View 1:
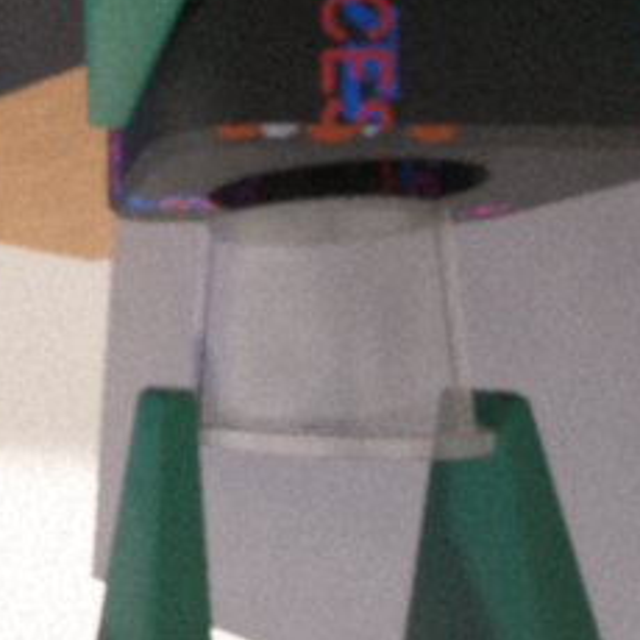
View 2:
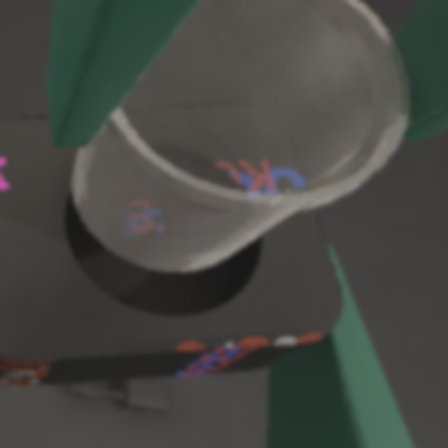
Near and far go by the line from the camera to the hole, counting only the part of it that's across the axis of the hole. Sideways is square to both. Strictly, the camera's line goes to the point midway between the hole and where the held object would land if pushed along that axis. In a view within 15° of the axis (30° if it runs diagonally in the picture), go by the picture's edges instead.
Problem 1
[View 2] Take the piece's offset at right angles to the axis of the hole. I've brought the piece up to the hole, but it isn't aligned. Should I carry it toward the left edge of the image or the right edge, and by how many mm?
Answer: The right edge, 3.0 mm

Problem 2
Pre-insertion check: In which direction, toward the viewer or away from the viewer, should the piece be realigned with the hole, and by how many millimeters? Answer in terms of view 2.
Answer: Toward the viewer, 3.6 mm

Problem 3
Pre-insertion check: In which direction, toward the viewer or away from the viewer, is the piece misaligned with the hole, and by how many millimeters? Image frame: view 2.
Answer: Away from the viewer, 3.6 mm

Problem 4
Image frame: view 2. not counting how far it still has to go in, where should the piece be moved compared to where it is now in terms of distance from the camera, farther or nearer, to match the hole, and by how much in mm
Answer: nearer, 3.6 mm
